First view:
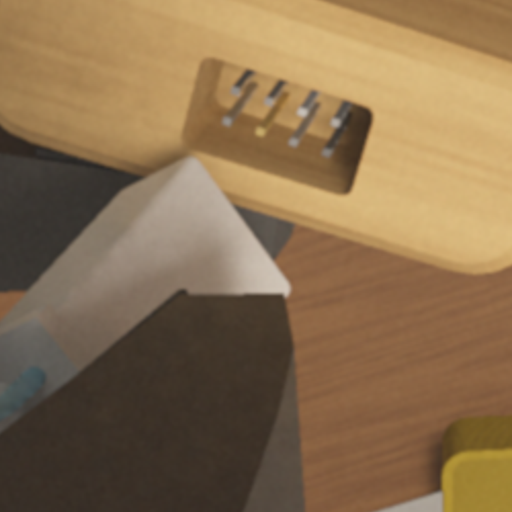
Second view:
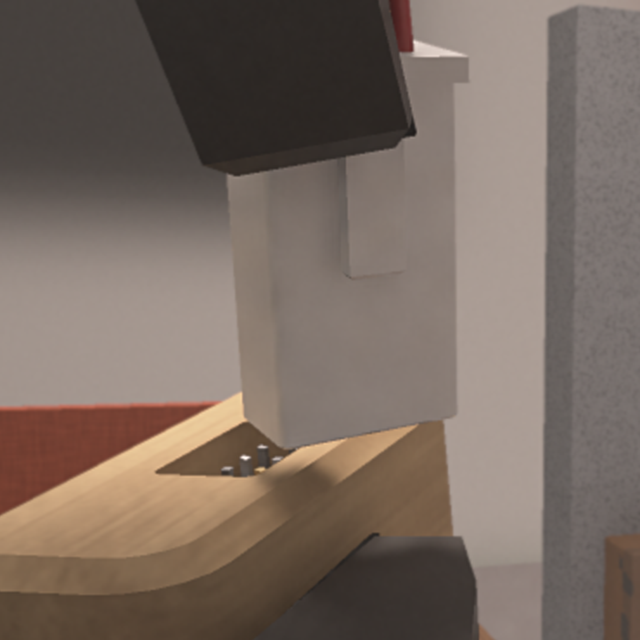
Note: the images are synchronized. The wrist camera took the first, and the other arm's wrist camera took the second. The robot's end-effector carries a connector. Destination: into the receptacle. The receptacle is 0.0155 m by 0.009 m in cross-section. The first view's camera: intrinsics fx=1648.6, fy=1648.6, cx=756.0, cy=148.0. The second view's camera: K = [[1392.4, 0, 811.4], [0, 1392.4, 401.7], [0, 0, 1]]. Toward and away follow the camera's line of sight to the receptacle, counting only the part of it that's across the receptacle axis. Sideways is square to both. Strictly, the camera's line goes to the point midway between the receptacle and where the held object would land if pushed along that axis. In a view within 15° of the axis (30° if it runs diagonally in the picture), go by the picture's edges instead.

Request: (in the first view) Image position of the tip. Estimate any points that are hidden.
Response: [206, 241]

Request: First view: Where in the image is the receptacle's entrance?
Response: [277, 127]

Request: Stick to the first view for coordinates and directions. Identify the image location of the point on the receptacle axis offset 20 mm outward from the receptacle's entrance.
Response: [217, 215]

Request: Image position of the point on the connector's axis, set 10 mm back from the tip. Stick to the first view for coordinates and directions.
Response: [163, 298]

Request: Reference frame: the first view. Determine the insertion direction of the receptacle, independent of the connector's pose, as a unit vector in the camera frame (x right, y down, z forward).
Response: [-0.04, -0.35, 0.94]

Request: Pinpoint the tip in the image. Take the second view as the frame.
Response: [352, 417]

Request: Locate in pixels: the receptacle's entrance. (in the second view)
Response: [250, 446]

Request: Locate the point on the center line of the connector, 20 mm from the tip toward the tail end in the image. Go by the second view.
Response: [343, 174]

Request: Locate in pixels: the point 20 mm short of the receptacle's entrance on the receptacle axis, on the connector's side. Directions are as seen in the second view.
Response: [221, 211]

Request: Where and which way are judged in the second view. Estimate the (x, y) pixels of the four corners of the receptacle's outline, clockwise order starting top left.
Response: [148, 474], [247, 419], [341, 422], [254, 477]

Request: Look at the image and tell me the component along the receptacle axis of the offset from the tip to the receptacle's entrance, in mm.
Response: 3.7 mm

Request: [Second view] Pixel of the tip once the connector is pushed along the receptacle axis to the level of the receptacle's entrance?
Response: [357, 460]

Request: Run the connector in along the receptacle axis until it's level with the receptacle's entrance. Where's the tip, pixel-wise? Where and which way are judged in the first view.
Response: [217, 225]

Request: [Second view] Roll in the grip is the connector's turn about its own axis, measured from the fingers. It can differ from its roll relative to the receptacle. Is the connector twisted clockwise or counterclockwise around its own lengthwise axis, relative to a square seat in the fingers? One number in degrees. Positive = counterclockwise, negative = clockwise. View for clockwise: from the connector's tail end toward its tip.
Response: 28

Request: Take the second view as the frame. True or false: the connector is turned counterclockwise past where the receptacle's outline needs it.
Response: False

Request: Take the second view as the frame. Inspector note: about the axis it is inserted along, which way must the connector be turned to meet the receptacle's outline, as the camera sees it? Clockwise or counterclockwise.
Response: counterclockwise

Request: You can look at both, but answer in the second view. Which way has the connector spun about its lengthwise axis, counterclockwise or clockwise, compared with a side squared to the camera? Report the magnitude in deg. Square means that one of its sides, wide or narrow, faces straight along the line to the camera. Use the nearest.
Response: counterclockwise, 23°

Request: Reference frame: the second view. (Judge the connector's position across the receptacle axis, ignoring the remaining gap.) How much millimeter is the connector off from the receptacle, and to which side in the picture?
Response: 8.2 mm to the right

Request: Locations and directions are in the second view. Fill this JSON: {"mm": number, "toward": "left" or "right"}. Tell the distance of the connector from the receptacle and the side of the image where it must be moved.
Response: {"mm": 8.2, "toward": "left"}

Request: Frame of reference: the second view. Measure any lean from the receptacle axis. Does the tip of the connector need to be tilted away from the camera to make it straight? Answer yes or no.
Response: no

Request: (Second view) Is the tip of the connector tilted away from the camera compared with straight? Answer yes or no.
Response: yes

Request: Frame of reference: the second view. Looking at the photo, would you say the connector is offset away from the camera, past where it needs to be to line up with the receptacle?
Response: No

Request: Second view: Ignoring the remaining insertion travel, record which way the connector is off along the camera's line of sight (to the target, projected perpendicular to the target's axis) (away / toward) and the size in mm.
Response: Toward, 7.5 mm

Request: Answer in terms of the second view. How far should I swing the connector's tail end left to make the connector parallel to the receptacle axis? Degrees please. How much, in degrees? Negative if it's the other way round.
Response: 3

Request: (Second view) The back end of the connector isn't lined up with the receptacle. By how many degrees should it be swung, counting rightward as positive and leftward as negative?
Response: -3°

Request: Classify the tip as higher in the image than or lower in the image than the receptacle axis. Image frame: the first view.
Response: lower

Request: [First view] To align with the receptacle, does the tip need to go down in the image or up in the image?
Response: up

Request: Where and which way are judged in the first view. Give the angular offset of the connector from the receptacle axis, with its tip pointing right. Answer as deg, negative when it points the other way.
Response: 6

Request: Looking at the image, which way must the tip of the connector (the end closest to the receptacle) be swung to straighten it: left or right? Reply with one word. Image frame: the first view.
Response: left

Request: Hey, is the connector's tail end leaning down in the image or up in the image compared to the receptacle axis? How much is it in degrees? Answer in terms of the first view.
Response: down, 4°

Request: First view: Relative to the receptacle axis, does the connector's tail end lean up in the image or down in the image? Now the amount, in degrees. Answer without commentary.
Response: down, 4°

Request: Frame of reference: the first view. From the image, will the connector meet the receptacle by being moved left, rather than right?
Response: No
